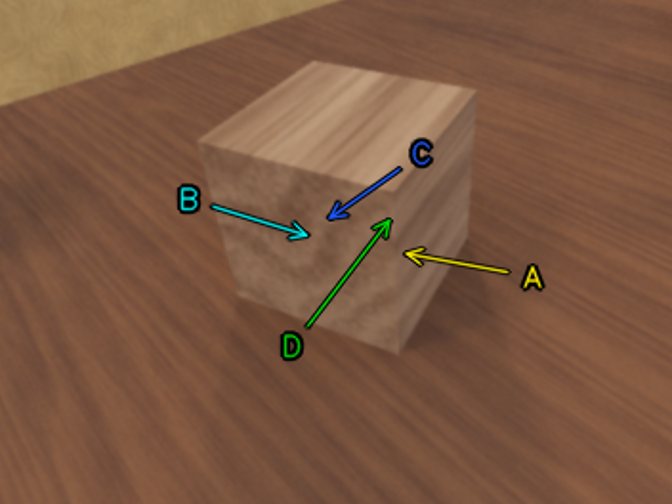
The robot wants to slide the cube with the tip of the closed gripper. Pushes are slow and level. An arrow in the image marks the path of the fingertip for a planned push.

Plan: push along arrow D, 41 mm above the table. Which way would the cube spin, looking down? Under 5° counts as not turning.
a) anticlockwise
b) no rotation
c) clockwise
a
